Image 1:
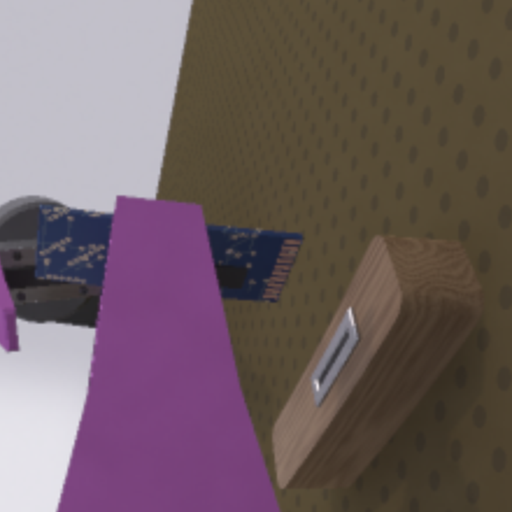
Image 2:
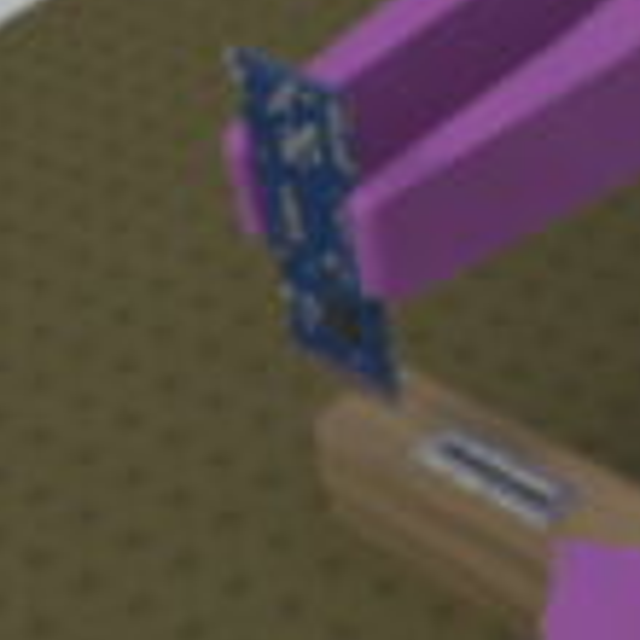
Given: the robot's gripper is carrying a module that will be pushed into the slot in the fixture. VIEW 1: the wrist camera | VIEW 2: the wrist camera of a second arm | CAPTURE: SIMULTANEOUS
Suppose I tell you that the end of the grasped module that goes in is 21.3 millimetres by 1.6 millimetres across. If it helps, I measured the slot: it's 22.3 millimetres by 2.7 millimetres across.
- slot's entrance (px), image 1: x=331, y=359
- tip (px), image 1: x=289, y=269
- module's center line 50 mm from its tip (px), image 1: x=66, y=246
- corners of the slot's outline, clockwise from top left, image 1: x=346, y=327, x=348, y=336, x=317, y=389, x=316, y=380
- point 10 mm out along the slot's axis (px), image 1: x=292, y=358
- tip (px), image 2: x=349, y=382
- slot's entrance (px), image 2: x=496, y=470
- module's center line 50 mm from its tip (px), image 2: x=291, y=109
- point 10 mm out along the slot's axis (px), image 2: x=489, y=425
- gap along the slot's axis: 0.0156 m
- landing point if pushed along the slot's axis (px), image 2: x=364, y=453
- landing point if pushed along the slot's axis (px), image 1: x=353, y=274
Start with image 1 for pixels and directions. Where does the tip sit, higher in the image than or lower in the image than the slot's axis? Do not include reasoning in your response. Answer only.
higher
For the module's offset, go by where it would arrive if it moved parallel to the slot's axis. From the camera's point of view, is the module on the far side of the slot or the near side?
The near side
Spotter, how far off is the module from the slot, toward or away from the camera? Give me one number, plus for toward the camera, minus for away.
+9.6 mm
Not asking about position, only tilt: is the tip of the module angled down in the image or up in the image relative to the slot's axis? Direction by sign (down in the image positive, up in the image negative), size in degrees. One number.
0
